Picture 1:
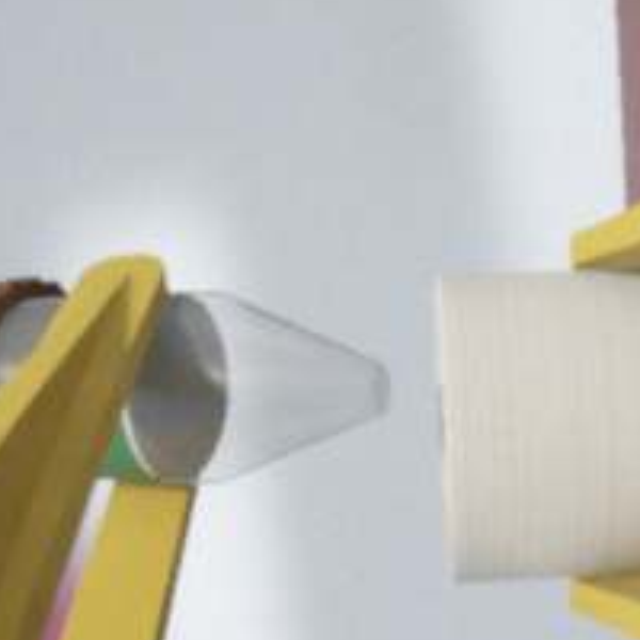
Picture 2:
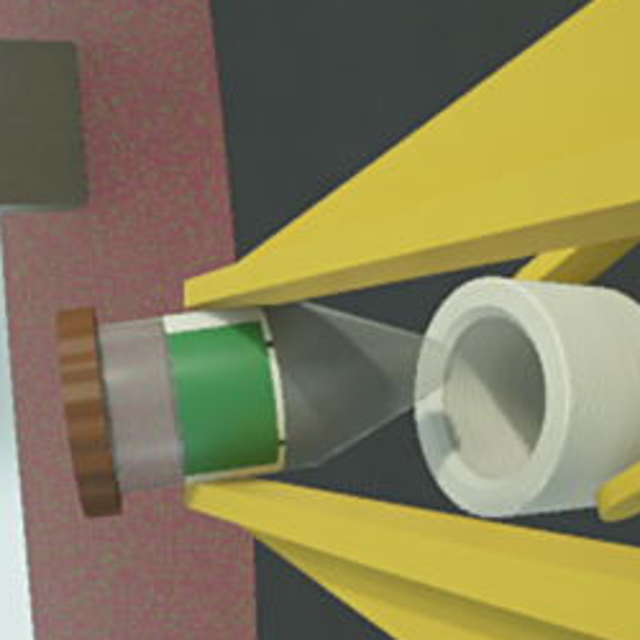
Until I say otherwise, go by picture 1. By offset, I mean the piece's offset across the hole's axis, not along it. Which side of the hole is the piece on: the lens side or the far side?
the lens side
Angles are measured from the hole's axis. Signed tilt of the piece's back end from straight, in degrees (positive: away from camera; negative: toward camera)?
+20°
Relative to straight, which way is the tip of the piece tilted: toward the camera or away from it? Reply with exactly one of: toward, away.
toward
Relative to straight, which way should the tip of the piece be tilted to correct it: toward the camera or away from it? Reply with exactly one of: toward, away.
away
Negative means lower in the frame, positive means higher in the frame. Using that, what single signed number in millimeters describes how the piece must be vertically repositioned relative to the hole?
-5.7 mm
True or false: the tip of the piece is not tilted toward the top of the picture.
True
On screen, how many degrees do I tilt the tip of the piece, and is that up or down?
3°, up
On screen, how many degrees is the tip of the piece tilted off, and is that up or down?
3°, down
